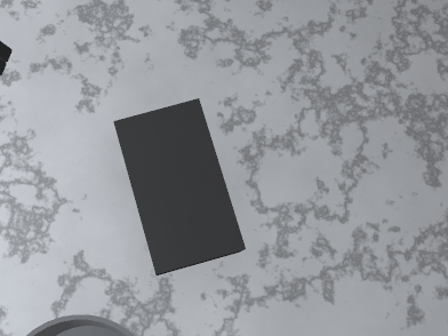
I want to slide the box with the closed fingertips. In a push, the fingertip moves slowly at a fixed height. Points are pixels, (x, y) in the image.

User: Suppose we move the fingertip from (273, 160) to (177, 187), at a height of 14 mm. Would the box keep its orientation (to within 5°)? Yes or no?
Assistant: Yes

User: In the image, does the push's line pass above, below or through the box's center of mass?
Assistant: Through it

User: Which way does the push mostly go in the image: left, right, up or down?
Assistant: left
